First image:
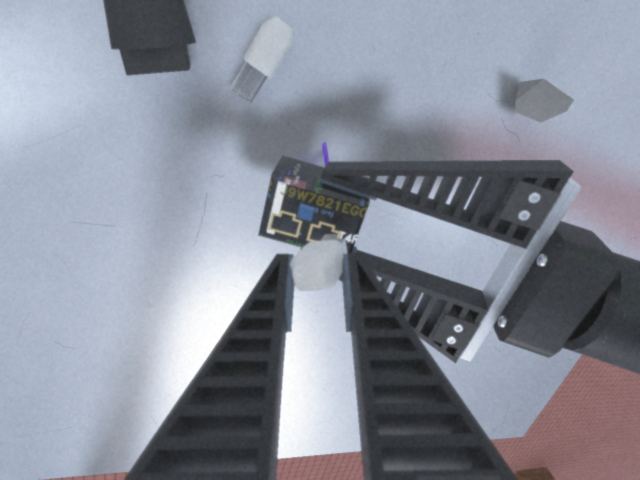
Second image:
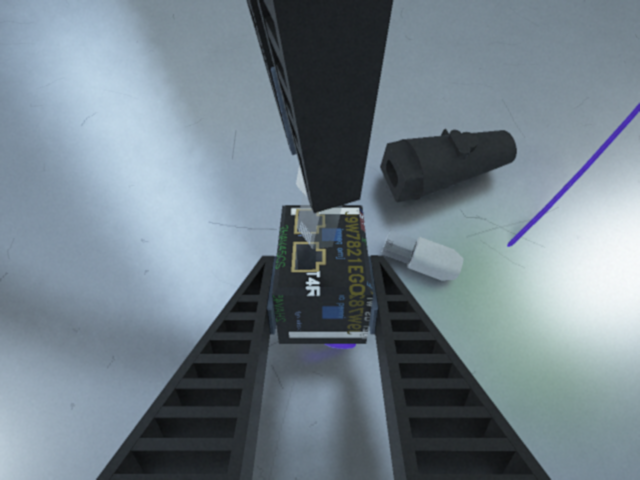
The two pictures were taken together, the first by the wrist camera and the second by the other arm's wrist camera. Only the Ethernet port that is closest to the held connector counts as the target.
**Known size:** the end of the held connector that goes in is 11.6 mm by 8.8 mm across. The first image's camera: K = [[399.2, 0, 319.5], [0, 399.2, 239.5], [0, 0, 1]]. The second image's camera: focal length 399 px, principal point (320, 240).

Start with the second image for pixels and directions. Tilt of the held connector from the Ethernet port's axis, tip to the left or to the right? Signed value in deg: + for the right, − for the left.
-12
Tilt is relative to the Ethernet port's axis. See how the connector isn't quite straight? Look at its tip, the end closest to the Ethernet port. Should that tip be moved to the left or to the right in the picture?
Right
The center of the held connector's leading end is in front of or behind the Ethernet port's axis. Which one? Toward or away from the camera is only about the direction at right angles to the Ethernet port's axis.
in front
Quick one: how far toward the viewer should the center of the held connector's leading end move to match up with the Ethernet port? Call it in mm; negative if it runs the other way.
-4.3
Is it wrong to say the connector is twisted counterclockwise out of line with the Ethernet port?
No
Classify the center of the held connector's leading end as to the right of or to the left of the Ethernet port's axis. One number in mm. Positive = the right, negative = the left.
2.8
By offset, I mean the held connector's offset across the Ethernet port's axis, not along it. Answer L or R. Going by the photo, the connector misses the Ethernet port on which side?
R
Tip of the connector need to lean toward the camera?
No
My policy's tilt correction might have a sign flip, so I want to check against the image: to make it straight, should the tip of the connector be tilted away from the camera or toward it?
The tip should be tilted away from the camera.
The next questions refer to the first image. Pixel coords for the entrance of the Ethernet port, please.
(323, 236)
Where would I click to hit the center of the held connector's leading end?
(332, 246)
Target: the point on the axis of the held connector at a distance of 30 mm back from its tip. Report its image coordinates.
(315, 269)
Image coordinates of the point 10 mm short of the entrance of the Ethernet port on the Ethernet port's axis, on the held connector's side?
(321, 247)
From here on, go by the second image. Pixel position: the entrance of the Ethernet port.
(305, 256)
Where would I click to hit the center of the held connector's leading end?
(313, 237)
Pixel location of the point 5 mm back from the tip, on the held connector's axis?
(316, 223)
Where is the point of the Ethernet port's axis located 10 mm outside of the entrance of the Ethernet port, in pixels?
(304, 234)
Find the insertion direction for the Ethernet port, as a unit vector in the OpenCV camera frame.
[0.01, 0.72, 0.69]
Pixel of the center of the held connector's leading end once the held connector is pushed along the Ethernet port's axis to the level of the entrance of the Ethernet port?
(314, 265)
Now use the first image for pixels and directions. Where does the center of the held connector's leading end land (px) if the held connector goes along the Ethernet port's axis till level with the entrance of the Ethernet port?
(334, 233)
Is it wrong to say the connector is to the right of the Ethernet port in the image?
No
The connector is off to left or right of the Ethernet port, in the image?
Right
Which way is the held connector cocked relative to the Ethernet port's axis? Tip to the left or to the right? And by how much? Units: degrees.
right, 10°
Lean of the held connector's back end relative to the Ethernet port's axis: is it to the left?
yes
